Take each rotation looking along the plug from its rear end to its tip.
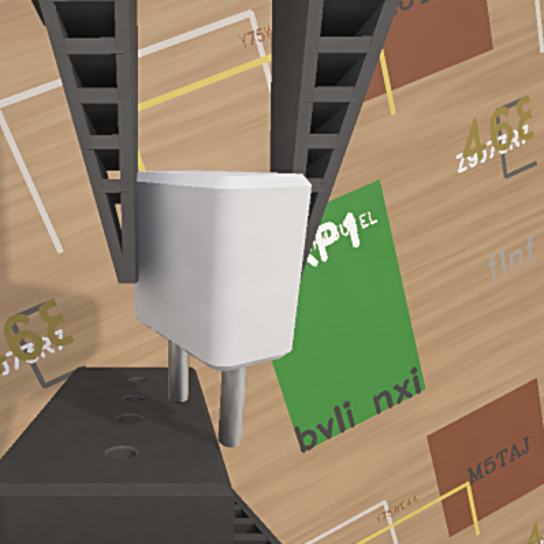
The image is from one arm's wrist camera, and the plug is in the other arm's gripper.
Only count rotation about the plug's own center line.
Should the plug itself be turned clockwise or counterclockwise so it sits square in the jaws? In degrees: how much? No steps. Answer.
Clockwise, 28°
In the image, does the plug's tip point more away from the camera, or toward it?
Away
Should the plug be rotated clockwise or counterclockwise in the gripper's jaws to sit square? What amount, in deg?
Clockwise, 28°
